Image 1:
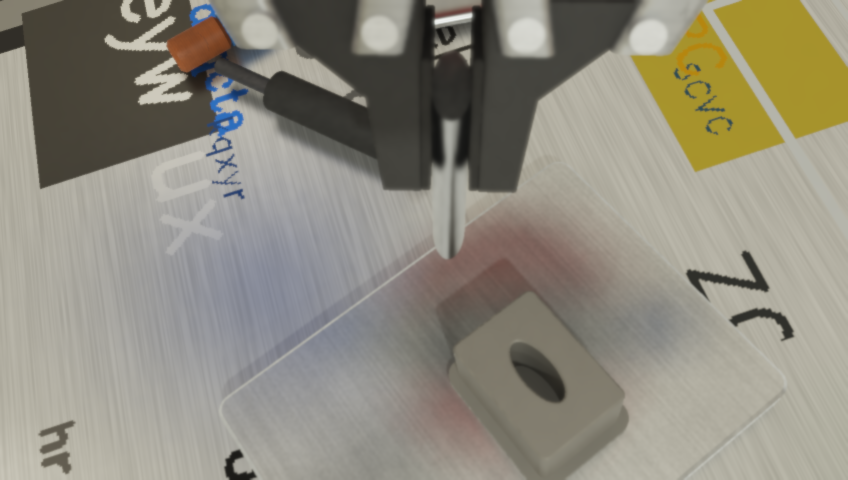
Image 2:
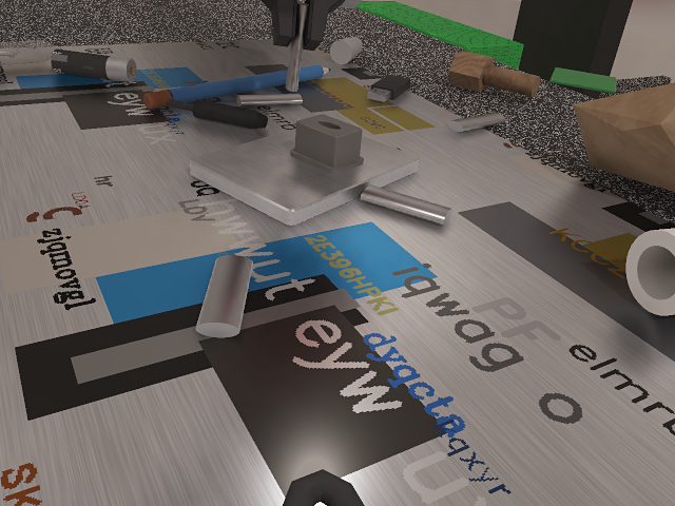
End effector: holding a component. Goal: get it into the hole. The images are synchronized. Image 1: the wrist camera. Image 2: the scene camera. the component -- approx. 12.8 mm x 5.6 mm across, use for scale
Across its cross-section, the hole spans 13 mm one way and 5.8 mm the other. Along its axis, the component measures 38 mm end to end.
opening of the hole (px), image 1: (537, 370)
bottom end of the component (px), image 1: (448, 227)
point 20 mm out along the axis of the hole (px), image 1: (537, 328)
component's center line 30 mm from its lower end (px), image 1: (451, 119)
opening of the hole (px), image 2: (329, 124)
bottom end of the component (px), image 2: (291, 88)
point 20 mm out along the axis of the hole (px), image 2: (332, 80)
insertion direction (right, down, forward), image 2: [-0.08, 0.85, 0.51]
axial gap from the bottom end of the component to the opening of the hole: 9.1 mm
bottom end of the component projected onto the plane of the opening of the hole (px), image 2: (290, 107)
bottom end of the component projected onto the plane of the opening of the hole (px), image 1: (452, 250)

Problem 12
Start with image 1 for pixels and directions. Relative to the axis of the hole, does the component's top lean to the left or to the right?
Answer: right

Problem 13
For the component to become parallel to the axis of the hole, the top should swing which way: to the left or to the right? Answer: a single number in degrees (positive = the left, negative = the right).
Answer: 6

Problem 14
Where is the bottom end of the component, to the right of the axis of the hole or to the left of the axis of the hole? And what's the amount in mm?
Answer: left, 12.6 mm

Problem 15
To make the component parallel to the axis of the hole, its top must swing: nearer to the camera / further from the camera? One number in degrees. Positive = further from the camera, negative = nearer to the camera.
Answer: -3

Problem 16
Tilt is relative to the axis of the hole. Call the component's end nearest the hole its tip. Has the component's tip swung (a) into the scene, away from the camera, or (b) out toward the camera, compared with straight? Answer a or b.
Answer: b

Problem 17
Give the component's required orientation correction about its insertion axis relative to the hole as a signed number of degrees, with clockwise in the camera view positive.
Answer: -38°

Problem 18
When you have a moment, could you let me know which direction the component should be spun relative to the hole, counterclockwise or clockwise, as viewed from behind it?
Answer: Counterclockwise

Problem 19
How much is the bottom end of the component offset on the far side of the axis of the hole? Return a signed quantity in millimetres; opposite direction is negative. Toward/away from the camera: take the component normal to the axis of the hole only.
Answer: 24.6
